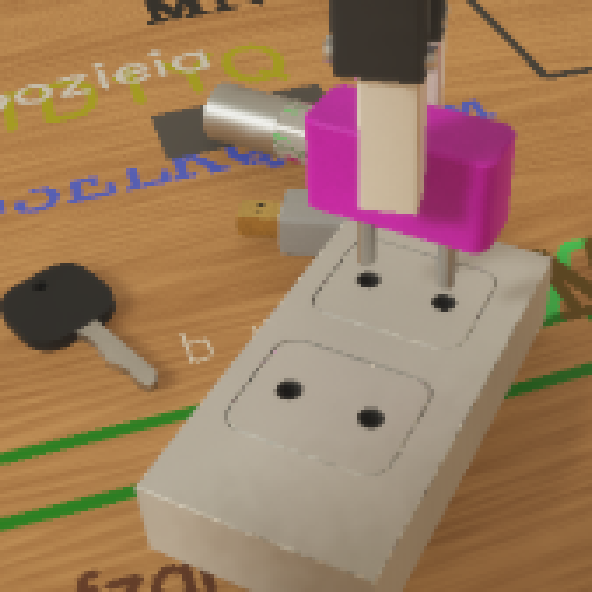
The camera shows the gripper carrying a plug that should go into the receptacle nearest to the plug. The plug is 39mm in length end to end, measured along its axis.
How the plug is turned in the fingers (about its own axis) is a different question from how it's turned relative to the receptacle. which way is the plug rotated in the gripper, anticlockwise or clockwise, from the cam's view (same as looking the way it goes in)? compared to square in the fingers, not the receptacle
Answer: clockwise

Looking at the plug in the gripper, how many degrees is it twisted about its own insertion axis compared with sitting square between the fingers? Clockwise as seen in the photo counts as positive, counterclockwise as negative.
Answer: 15°

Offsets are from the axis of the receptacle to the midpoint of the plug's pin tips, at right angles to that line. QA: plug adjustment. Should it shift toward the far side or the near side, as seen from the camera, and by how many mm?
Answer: Far side, 7 mm

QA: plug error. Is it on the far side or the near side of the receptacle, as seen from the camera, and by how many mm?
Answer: Near side, 7 mm
